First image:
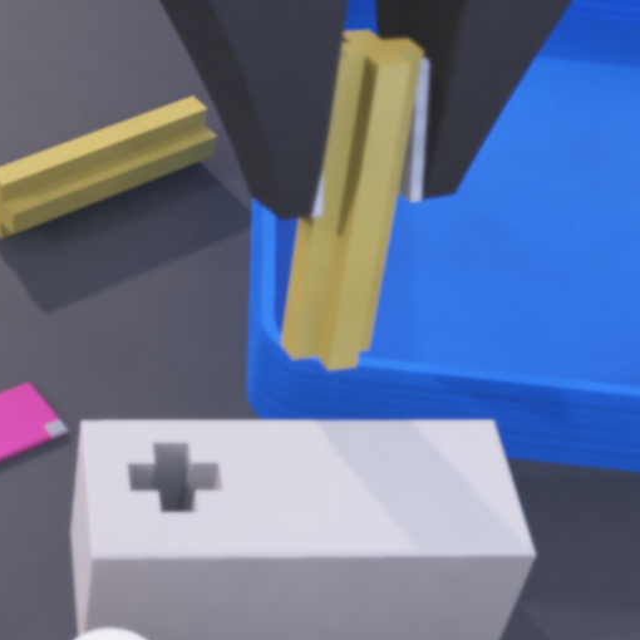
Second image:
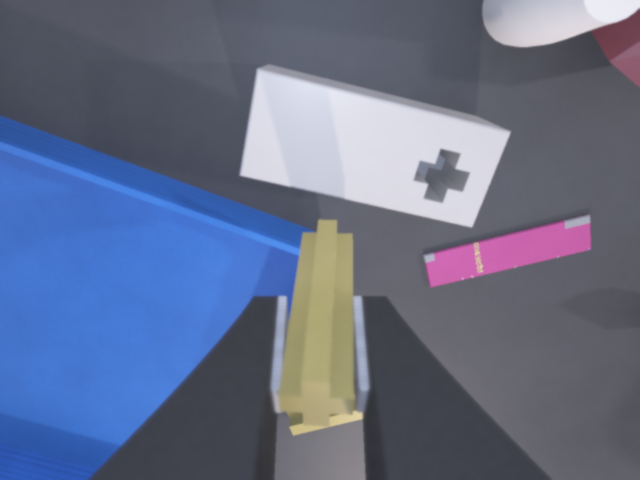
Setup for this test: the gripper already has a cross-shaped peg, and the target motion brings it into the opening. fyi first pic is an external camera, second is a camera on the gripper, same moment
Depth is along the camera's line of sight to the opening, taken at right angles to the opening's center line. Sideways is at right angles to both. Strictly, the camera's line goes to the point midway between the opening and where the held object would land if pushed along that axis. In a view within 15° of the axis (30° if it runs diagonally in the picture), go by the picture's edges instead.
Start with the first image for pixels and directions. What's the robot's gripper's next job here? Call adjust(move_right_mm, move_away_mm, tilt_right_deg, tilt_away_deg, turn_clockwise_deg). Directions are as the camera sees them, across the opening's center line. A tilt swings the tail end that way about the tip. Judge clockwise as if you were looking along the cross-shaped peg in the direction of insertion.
adjust(-20.9, -32.4, 3, -12, 13)
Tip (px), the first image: (324, 347)
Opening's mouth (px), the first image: (175, 476)
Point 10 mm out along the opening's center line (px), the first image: (181, 436)
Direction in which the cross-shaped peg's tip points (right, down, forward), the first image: [-0.06, 0.82, 0.57]
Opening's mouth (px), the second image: (441, 176)
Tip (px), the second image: (327, 240)
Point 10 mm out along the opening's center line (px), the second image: (450, 186)
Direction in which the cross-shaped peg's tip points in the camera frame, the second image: [0.06, -0.59, 0.80]
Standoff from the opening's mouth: 6 mm
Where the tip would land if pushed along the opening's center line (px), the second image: (327, 232)
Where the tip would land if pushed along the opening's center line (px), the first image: (319, 370)
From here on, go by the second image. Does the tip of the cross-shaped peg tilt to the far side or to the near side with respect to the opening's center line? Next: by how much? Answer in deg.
10° to the near side
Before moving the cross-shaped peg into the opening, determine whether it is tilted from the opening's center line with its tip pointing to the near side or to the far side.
Near side
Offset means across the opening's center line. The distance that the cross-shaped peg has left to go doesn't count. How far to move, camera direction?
3 mm toward the camera.
